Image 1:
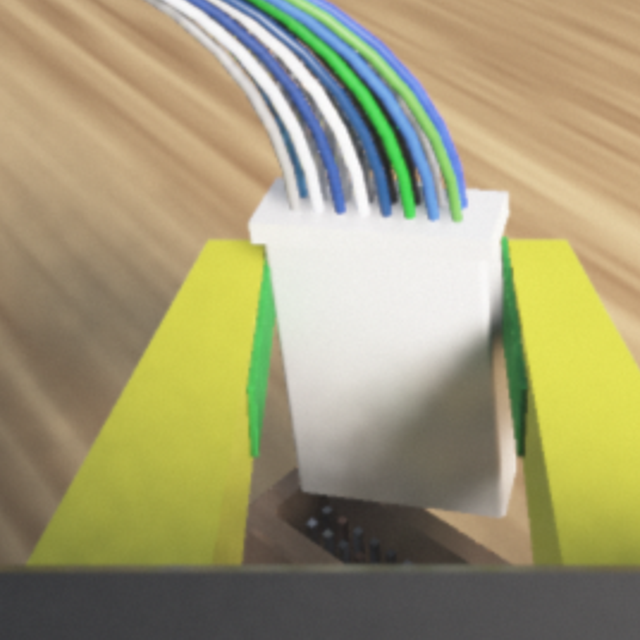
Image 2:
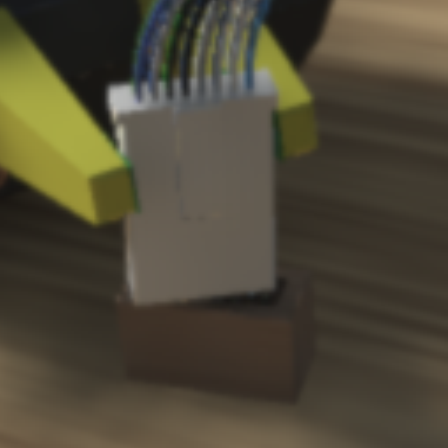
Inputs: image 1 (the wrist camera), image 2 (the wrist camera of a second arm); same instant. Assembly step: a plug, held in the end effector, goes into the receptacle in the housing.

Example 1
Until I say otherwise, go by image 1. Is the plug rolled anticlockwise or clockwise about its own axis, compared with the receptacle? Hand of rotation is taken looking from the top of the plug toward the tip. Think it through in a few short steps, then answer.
Across its tip, its midline runs from (310, 467) to (511, 493)
Matched to the receptacle, that would run from (333, 435) to (491, 528)
So it's rolled about 27° anticlockwise
Answer: anticlockwise
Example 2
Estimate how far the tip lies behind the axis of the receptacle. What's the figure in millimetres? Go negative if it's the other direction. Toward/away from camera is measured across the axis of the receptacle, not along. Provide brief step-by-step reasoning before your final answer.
Image 1: tip at (408, 479), receptacle at (374, 541)
Image 2: tip at (201, 285), receptacle at (214, 284)
Let g be the gap along the axis, d the offset away from image 1's camera, and s the offset to the right in image 1
s ≈ 3.4 mm
In image 1 it looks 4.8 mm out along the axis: 0.69 g + 0.72 d - 0.01 s = 4.8
In image 2 it looks 0.0 mm out along the axis: 0.82 g - 0.52 d - 0.24 s = 0.0
Solving: g = 3.3 mm, d = 3.6 mm
Answer: 3.6
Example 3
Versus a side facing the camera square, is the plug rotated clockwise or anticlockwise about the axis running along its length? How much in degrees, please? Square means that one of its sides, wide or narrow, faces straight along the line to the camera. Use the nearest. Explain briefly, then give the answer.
Across its tip, its midline runs from (310, 467) to (511, 493)
Square to the camera, that would run from (305, 492) to (511, 467)
So it's rolled about 19° clockwise
Answer: clockwise, 19°
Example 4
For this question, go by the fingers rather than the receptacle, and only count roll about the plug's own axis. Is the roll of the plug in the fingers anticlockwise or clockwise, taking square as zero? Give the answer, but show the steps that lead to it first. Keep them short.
Across its tip, its midline runs from (310, 467) to (511, 493)
Square in the fingers, that would run from (305, 487) to (512, 472)
So it's rolled about 15° clockwise
Answer: clockwise
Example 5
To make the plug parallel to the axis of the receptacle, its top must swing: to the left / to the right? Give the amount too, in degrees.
right, 2°
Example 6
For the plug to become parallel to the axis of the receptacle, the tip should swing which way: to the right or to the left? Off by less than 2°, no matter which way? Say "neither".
left
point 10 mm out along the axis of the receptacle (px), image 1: (368, 453)
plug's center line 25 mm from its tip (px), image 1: (382, 249)
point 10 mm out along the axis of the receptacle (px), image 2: (208, 222)
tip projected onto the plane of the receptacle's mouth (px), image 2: (203, 305)
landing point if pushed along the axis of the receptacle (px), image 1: (410, 507)
